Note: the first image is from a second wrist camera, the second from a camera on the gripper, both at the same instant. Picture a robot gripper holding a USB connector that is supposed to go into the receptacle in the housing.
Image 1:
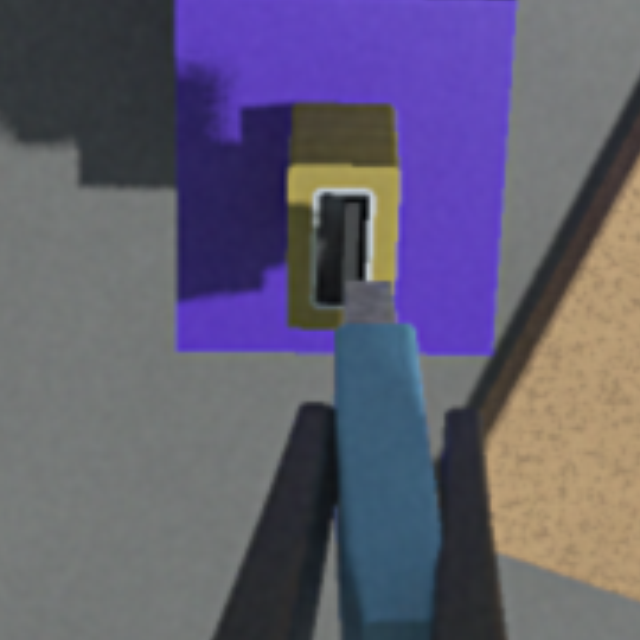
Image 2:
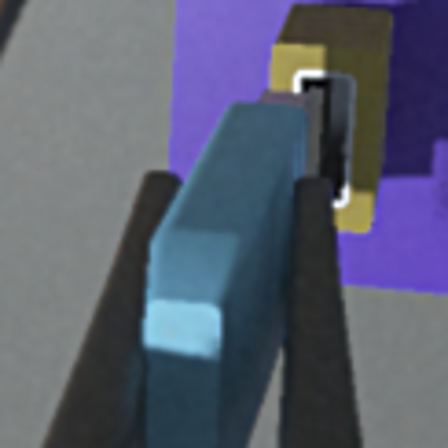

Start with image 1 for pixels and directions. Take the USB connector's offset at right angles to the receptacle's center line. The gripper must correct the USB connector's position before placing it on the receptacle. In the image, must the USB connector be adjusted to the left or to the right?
To the left

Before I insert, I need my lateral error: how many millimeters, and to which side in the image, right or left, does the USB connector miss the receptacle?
2 mm, right

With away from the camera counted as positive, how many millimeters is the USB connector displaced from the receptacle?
3 mm

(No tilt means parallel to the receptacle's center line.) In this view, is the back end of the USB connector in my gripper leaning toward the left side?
No
